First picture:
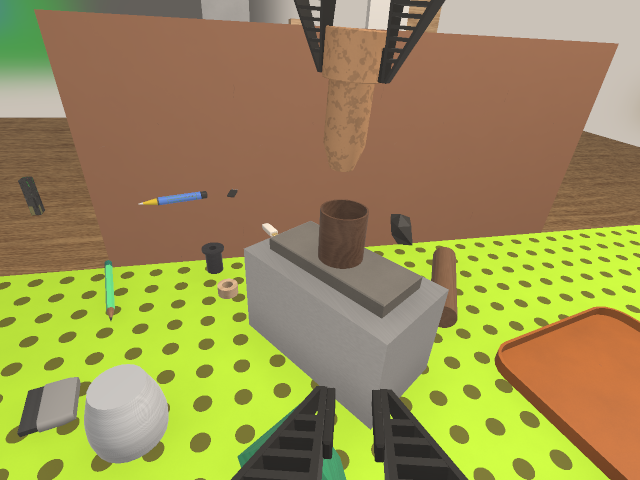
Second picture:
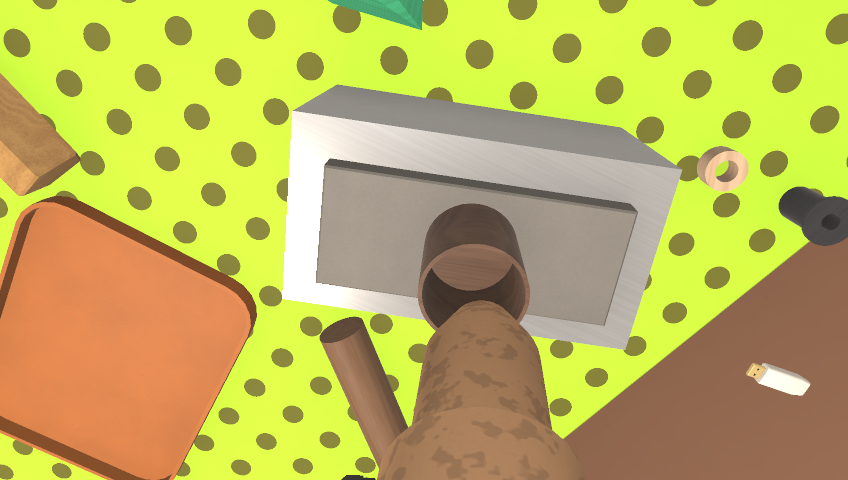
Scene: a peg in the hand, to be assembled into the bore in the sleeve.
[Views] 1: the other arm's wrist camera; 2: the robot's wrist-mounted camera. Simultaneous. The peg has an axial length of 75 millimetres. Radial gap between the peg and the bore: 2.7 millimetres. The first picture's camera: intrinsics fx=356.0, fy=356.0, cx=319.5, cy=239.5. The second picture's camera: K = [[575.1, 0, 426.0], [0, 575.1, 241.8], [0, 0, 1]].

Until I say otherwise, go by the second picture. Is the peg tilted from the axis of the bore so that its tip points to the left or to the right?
Right

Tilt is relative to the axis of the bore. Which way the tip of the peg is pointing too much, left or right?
It points too much to the right.

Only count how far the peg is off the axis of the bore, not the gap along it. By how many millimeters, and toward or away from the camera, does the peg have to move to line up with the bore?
6.8 mm away from the camera.

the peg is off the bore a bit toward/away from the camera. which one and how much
toward, 6.8 mm
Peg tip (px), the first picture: (341, 167)
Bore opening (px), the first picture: (344, 209)
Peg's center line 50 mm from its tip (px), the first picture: (351, 81)
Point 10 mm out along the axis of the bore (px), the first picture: (345, 195)
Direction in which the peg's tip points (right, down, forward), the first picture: [-0.08, 0.85, 0.52]
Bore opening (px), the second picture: (473, 295)
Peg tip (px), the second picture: (481, 328)
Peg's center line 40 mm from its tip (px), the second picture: (481, 441)
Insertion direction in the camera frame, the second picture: [0.05, -0.37, 0.93]
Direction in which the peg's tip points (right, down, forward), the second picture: [0.09, -0.37, 0.92]
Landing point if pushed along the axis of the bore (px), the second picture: (477, 274)
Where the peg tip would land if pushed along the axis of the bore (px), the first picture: (337, 212)
